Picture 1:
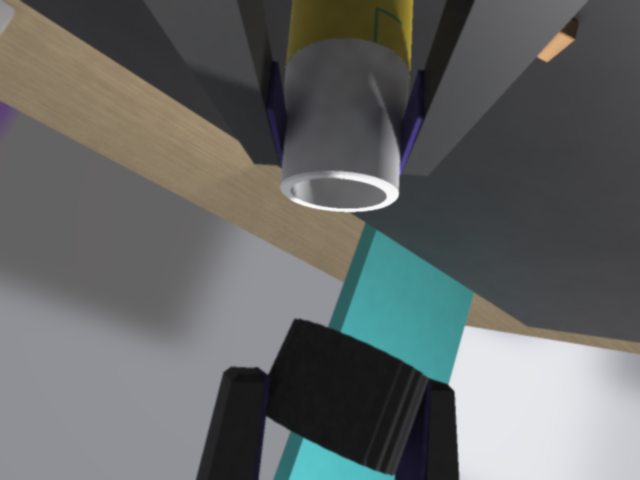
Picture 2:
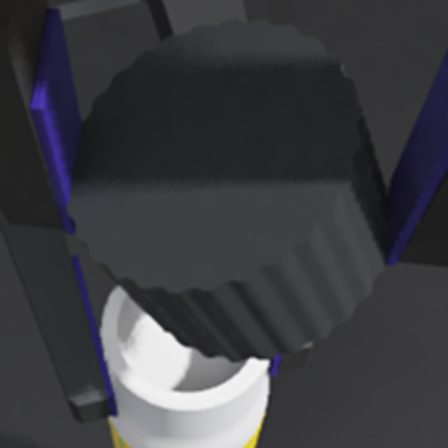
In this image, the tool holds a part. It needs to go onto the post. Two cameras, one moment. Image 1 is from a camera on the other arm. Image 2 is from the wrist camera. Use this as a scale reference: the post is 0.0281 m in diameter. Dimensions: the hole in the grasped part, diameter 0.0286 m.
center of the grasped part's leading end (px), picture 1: [358, 349]
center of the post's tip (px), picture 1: [338, 195]
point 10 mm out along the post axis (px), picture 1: [335, 235]
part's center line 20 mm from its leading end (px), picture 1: [323, 434]
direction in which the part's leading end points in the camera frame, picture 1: [0.41, -0.87, 0.29]
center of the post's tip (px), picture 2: [187, 326]
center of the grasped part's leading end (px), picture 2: [257, 238]
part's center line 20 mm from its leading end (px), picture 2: [206, 153]
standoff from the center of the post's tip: 35.5 mm
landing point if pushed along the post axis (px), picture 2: [239, 344]
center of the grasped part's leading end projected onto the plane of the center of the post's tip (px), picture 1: [367, 203]
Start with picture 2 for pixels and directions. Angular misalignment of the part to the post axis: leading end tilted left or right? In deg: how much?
right, 21°
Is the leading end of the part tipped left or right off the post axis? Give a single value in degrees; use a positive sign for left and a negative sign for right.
-21
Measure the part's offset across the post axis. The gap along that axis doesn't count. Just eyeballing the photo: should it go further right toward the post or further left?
It should go further left.
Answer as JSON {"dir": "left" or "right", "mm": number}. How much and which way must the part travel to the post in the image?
{"dir": "left", "mm": 8.7}
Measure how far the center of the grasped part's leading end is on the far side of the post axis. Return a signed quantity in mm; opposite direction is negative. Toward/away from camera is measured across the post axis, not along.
-2.2
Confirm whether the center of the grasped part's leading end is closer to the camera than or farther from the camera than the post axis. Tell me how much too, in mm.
closer, 2.2 mm
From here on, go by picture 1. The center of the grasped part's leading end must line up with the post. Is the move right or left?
left
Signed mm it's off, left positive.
-7.1 mm
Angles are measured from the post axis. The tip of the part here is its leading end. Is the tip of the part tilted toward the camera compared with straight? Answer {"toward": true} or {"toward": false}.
{"toward": false}
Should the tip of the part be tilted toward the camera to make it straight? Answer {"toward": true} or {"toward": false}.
{"toward": true}
